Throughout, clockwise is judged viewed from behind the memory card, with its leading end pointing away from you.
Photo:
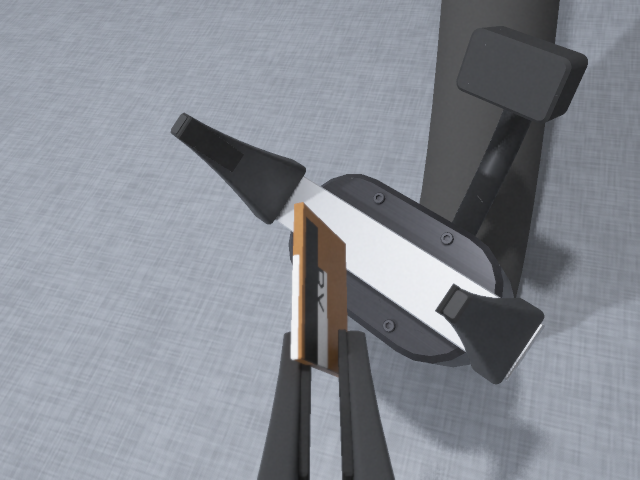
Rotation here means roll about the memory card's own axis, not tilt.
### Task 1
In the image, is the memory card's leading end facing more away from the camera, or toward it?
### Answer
Away

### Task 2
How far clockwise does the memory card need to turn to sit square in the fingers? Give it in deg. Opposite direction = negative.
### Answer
23

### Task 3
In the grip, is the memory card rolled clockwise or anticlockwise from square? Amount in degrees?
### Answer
23° anticlockwise
